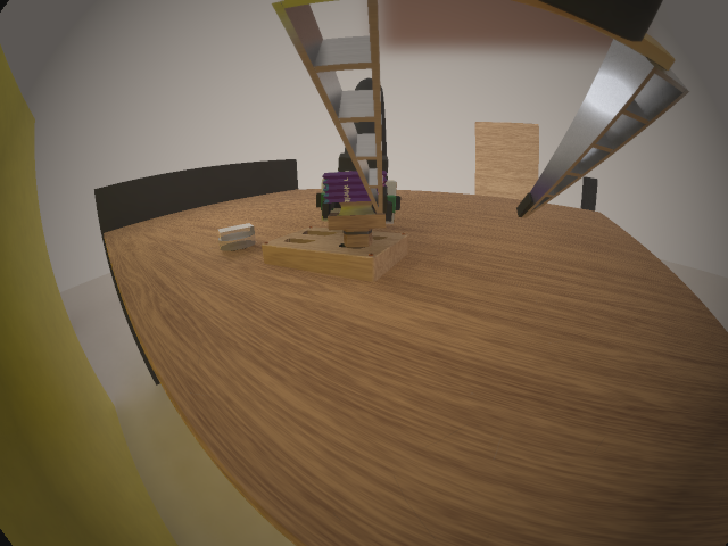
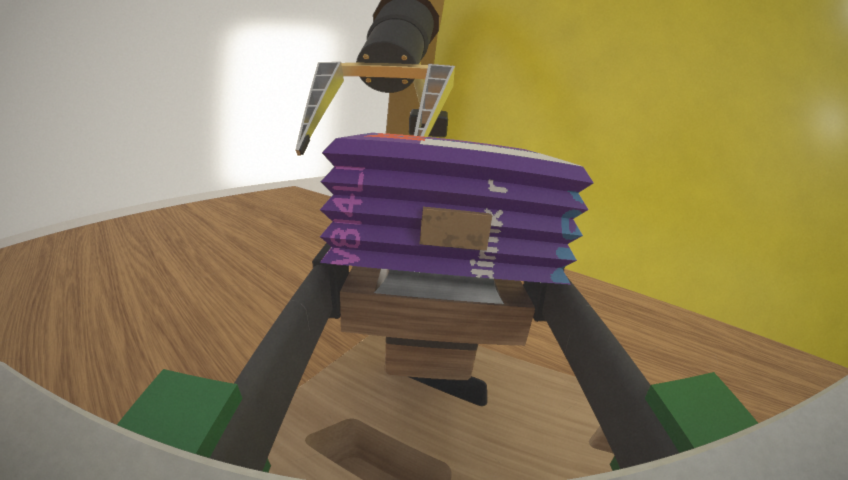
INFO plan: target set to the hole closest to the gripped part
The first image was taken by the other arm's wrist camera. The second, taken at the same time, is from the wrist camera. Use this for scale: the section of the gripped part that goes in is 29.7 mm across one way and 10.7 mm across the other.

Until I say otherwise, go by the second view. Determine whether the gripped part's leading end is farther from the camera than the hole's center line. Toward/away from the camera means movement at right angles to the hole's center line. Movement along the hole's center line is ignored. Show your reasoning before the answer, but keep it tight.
The second view: lower end at (427, 368), hole at (448, 380)
The first view: lower end at (358, 245), hole at (351, 246)
Let g be the gap along the axis, d the offset away from the second view's camera, and s the offset to the right in the second view
s ≈ -7.7 mm
In the second view it looks 2.8 mm out along the axis: 0.76 g + 0.65 d + 0.03 s = 2.8
In the first view it looks -0.1 mm out along the axis: 0.96 g - 0.26 d + 0.05 s = -0.1
Solving: g = 1.2 mm, d = 3.3 mm
Answer: Yes
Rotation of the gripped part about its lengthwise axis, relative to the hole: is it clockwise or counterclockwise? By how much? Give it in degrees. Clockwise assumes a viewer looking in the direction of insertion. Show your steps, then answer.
Across its lower end, its midline runs from (388, 365) to (466, 371)
Matched to the hole, that would run from (394, 354) to (463, 382)
So it's rolled about 28° counterclockwise
Answer: 28 degrees counterclockwise
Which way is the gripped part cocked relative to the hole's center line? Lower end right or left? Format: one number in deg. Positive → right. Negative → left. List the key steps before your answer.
Lower end at (427, 368)
50 mm back along its center line: (444, 232)
If it were straight, that would be at (445, 232)
The difference has a component of 0.4 px left
At about 3.45 px/mm, that's 0.4 / 3.45 = 0.1 mm
Its top leans asin(0.1 / 50) = 0° that way
Answer: 0
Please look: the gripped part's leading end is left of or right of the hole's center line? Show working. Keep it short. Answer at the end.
Lower end at (427, 368), hole at (448, 380)
Gap along the axis ≈ 1.1 mm
Pushed straight in, it lands at (427, 371)
Its miss has a component of 22.0 px left
Scale that way ≈ 2.86 px/mm
Offset = 22.0 / 2.86 = 7.7 mm
Answer: Left
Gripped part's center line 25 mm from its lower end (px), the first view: (357, 222)
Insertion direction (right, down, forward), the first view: [0.03, 0.93, 0.35]
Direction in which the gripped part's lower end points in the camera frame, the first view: [0.03, 0.93, 0.35]
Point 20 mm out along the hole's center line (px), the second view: (456, 333)
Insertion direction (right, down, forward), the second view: [-0.10, 0.93, 0.34]
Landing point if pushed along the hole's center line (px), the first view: (358, 247)
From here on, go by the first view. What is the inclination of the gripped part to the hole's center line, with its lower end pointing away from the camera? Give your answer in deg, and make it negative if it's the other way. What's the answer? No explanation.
0
